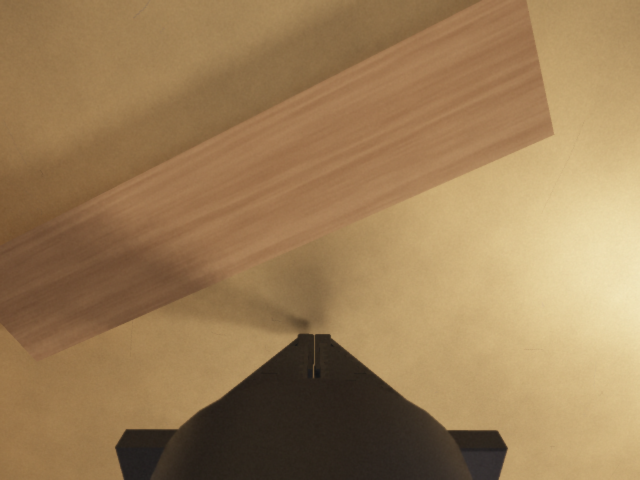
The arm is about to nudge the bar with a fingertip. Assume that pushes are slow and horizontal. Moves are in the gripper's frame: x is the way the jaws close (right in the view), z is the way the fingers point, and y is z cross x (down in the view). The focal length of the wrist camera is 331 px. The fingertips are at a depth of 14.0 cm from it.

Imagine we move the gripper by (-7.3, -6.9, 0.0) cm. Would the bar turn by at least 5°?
Yes.
